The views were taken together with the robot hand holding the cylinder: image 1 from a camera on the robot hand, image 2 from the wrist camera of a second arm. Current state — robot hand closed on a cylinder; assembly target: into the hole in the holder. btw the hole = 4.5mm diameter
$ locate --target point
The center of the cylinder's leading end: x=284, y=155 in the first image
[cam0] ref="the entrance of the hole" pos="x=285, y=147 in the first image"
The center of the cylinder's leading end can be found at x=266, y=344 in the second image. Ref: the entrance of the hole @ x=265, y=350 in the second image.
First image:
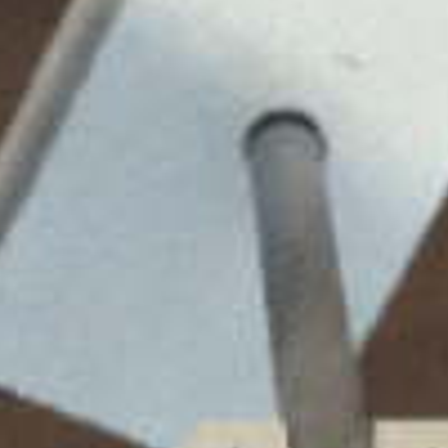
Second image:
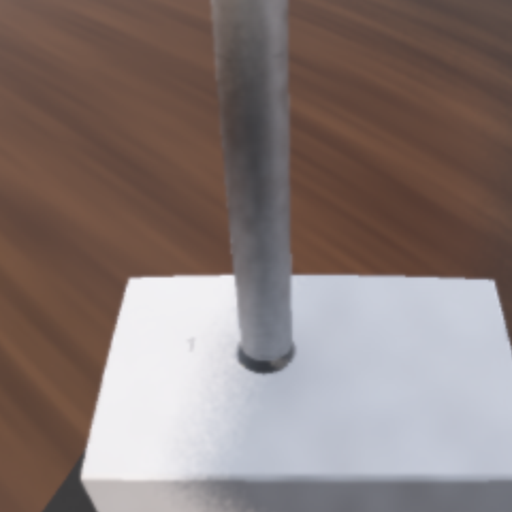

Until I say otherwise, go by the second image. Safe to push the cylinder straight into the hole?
Yes. It's lined up and straight, so slide it straight in.
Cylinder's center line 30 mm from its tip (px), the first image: x=319, y=402
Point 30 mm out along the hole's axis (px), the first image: x=318, y=391
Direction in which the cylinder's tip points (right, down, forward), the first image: [-0.01, -0.44, 0.90]
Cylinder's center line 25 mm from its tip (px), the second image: x=251, y=50
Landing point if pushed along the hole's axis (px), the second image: x=267, y=351
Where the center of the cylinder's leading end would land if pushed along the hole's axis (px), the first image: x=283, y=149
